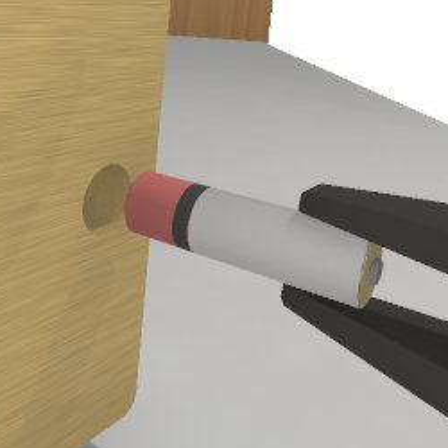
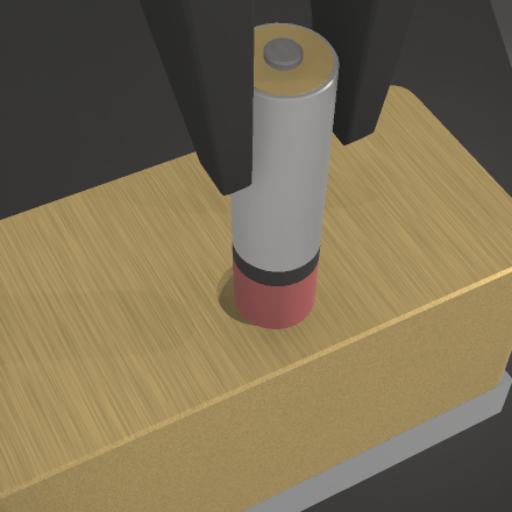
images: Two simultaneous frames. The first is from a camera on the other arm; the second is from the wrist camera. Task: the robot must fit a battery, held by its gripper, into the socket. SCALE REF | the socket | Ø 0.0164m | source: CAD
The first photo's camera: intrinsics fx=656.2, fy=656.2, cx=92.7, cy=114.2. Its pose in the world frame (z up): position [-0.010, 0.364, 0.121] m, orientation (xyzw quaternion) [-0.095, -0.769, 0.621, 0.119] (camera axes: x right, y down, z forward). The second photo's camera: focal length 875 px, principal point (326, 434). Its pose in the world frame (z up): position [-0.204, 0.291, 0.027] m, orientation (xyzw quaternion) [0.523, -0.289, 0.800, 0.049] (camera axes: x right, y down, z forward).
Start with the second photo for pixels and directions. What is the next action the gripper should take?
Swing the battery's tail end 2° to the left and 4° further from the camera, pivoting on its tip. Shift the battery 2 mm to the left and 6 mm further from the camera. Then slide it straight in.
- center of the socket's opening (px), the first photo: (107, 199)
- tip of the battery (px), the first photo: (141, 201)
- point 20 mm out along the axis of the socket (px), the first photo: (181, 225)
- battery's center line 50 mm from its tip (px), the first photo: (371, 270)
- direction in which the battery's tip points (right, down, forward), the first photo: [-0.79, -0.17, 0.59]
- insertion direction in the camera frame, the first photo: [-0.74, -0.18, 0.65]
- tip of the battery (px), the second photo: (274, 296)
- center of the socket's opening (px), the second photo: (261, 291)
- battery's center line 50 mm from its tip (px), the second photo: (283, 58)
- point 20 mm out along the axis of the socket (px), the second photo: (257, 210)
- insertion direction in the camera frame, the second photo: [-0.03, 0.52, 0.85]
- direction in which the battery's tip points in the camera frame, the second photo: [-0.07, 0.46, 0.88]
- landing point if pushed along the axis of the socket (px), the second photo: (274, 314)
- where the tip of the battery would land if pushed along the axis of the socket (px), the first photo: (125, 195)

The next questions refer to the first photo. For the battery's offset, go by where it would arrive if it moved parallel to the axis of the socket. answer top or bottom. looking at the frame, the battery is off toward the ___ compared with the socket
top

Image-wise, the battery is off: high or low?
High
